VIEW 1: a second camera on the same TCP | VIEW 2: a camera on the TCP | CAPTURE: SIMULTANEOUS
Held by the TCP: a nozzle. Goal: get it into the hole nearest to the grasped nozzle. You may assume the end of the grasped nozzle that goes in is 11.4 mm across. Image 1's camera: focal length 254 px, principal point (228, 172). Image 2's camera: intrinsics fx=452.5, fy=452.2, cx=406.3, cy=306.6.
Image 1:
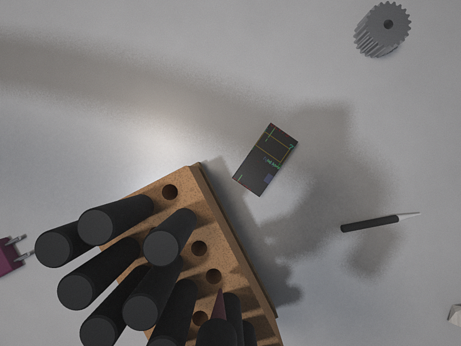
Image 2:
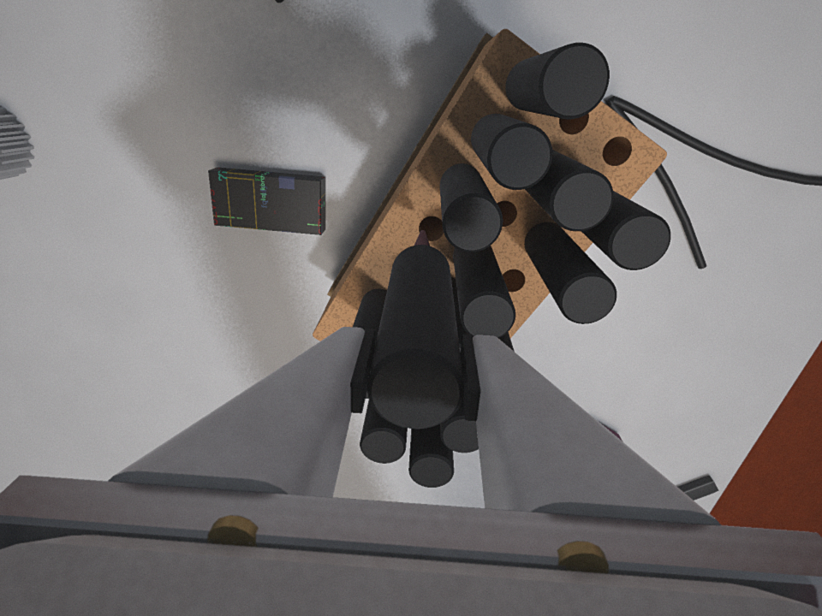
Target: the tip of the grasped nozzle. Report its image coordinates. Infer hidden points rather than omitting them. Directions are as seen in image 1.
(220, 289)
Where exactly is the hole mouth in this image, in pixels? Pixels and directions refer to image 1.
(213, 276)
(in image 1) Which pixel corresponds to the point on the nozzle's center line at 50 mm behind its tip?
(216, 342)
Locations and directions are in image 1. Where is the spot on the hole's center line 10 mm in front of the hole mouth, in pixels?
(212, 282)
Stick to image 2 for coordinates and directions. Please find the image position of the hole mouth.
(431, 228)
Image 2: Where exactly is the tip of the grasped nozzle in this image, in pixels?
(422, 232)
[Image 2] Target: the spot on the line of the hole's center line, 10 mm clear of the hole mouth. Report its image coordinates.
(431, 234)
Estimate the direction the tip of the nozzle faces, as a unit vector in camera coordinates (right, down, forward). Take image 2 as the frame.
[0.04, -0.43, 0.90]
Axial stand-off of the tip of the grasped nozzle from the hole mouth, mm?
23.0 mm
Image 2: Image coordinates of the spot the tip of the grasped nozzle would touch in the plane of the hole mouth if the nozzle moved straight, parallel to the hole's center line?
(423, 218)
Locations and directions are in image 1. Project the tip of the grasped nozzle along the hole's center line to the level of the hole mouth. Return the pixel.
(221, 275)
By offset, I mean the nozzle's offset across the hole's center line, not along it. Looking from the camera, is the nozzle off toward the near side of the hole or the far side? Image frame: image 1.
Near side
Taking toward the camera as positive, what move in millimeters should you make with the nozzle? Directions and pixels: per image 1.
-1.5 mm
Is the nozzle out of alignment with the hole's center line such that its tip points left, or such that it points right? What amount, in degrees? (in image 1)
0 degrees
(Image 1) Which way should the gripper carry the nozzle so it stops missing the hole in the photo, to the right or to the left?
It should carry it to the left.
